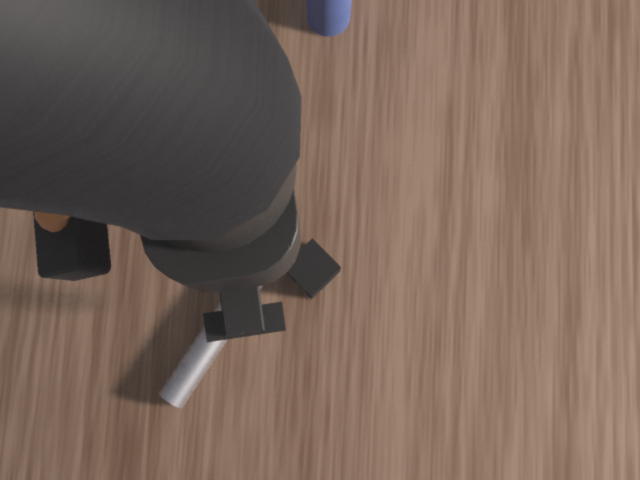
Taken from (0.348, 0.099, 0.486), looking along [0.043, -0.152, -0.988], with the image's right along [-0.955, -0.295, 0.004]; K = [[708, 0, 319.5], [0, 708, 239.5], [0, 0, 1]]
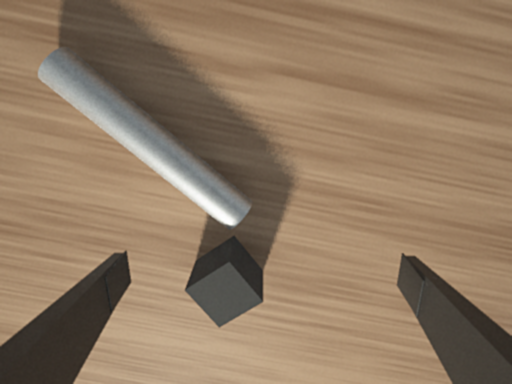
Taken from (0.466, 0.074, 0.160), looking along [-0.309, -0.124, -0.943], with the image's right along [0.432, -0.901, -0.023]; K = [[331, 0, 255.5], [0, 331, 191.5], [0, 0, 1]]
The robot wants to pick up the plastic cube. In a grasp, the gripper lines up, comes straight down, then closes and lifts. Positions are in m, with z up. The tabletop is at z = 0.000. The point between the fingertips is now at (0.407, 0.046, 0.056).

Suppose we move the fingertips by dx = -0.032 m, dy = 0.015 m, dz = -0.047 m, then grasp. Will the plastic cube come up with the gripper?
No

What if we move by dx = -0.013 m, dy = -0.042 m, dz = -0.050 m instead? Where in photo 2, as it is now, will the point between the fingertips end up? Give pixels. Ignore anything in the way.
(322, 265)

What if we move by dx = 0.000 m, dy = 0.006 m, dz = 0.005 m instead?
(248, 268)

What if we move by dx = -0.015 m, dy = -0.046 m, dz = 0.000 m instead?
(350, 342)

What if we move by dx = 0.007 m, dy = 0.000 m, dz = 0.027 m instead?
(273, 299)
